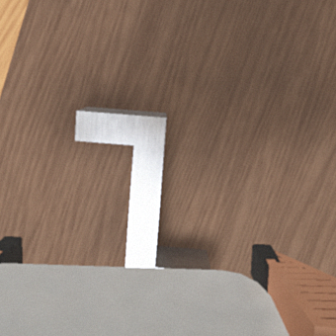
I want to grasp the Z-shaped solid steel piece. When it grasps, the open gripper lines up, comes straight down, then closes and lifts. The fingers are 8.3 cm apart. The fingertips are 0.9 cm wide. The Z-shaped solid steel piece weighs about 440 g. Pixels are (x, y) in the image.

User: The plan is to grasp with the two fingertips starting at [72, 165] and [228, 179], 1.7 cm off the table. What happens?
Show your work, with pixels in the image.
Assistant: Way in: clear.
The fingers overlap it by 0.7 cm from their tips.
Width at the pads: 1.5 cm
Once gripped, the pads press on it head-on.
Weight: about 440 g
Center of mass: [146, 199], 1.7 cm horizontally from the middle of where it's gripped
The pads can hold that.
Answer: It's held firmly, and lifts cleanly.
